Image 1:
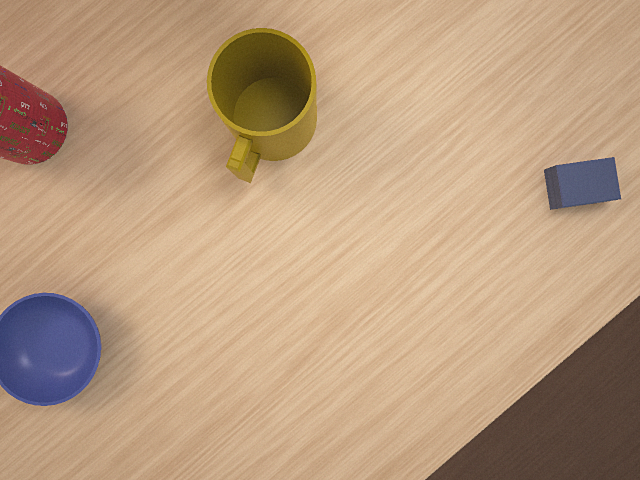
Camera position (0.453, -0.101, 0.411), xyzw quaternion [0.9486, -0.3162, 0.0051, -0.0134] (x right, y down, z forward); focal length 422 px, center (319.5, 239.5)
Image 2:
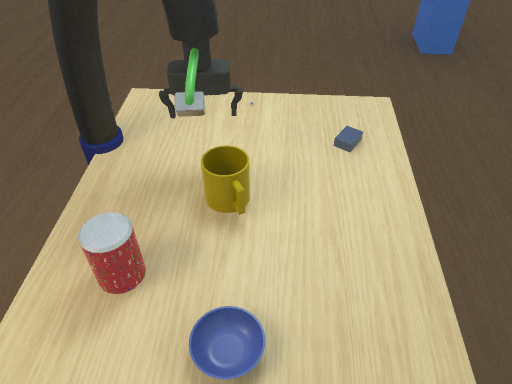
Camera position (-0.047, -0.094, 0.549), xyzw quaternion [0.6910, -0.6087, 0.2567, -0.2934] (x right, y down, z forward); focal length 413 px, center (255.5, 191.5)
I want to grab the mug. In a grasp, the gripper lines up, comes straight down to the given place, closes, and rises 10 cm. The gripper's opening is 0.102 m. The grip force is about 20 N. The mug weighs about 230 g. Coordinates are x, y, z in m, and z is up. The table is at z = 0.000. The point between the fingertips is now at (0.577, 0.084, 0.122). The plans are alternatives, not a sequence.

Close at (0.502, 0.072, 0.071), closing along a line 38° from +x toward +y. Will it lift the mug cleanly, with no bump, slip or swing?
No

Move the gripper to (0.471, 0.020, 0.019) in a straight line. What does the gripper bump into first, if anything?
The mug

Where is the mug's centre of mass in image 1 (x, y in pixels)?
(267, 111)

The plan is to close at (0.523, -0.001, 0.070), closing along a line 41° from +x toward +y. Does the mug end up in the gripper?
No.

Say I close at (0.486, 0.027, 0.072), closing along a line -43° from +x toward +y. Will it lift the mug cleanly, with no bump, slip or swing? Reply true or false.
true

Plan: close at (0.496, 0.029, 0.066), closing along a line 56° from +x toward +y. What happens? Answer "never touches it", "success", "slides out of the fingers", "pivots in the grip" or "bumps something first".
success

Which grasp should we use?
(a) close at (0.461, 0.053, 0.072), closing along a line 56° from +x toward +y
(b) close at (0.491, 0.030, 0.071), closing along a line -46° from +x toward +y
(b)

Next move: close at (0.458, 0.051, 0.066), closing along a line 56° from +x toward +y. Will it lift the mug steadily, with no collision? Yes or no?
No

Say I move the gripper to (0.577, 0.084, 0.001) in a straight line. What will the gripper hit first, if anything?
The mug

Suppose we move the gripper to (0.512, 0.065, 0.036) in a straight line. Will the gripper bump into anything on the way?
Yes.
